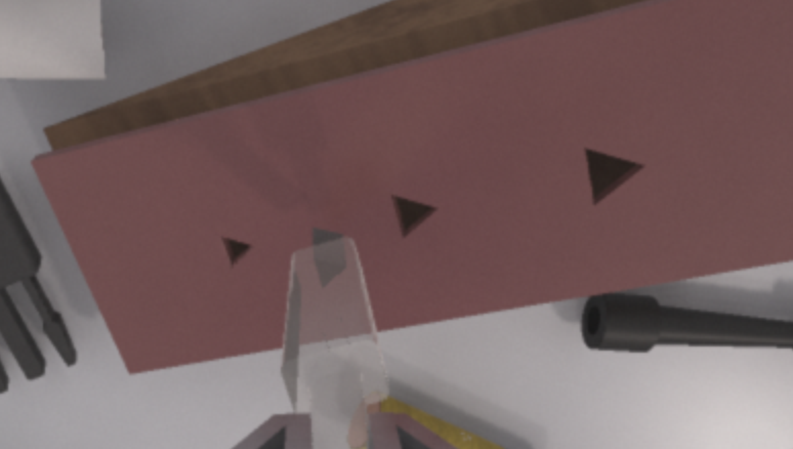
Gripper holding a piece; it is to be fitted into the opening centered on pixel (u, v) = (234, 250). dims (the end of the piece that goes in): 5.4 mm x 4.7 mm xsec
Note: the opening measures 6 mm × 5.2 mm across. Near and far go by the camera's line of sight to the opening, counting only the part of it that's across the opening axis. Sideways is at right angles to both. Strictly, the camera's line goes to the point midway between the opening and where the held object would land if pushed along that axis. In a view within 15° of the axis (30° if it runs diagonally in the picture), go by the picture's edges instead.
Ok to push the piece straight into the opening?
Not yet. Tilt the piece's tail end 7.8 degrees left and 10.8 degrees away from the camera, pivoting on its tip. Move the piece 14 mm left and 12 mm away from the camera. Then push it straight in.

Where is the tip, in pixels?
[325, 238]

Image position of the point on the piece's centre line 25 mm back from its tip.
[329, 296]

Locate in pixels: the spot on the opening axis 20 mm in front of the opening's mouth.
[206, 305]

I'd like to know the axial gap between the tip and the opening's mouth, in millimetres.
5 mm

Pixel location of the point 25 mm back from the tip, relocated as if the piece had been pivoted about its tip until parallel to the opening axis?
[296, 312]

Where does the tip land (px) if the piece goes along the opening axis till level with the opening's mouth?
[329, 226]
